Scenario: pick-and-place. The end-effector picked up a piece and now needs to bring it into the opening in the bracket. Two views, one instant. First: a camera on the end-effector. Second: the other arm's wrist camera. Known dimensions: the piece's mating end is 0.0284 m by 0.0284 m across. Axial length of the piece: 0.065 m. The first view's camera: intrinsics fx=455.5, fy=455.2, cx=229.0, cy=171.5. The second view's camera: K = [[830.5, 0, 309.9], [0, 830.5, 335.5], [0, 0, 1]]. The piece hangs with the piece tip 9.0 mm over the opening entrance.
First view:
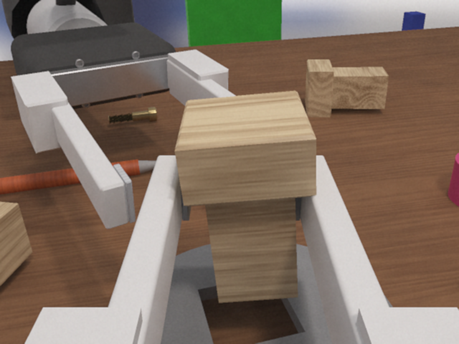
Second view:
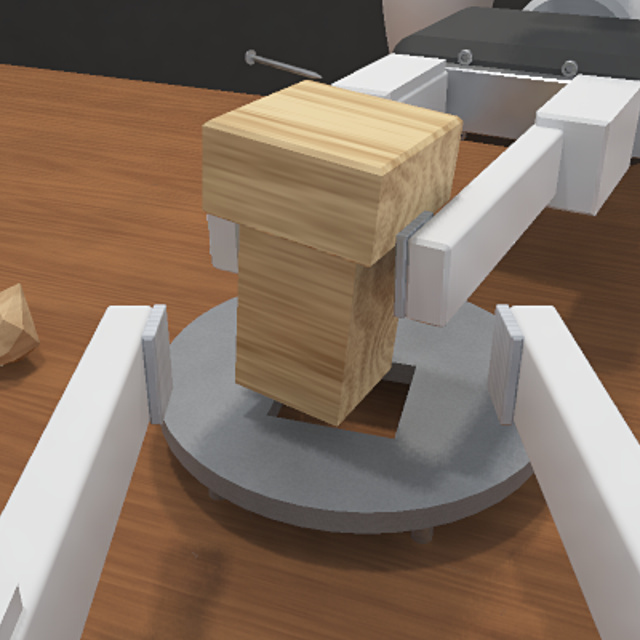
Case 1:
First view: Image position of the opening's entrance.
(248, 309)
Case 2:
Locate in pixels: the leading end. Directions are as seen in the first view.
(256, 273)
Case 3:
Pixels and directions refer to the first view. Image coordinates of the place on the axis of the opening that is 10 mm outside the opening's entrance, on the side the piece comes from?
(247, 289)
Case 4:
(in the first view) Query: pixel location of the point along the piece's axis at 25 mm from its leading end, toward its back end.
(251, 220)
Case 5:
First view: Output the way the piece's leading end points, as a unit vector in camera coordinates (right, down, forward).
[0.09, 0.87, 0.48]
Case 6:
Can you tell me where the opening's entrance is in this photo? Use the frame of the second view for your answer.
(344, 389)
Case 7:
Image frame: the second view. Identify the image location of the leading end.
(314, 375)
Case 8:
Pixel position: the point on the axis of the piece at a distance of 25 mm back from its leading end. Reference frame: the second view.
(322, 288)
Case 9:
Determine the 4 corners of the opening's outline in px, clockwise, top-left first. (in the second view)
(302, 347), (416, 366), (394, 439), (266, 415)
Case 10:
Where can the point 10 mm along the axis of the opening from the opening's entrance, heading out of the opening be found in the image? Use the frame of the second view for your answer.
(346, 357)
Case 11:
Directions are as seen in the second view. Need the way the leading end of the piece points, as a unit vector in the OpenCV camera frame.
[-0.07, 0.84, 0.55]
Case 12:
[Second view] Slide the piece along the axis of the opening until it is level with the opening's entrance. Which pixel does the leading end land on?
(314, 404)
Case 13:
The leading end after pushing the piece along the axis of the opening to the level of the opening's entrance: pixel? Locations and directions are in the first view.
(256, 291)
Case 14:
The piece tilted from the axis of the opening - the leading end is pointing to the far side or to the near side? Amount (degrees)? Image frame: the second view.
0.6° to the far side
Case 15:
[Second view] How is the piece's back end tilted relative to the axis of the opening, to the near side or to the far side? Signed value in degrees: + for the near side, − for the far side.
+0.6
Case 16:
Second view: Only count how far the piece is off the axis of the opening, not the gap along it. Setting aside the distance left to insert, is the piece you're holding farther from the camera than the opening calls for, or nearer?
Nearer
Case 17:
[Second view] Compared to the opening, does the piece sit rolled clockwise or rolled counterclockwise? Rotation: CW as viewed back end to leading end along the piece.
clockwise
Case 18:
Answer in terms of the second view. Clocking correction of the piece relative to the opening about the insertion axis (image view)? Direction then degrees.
CCW 14.6 deg
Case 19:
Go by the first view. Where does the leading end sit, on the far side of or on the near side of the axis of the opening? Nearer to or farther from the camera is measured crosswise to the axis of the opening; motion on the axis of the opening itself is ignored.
far side
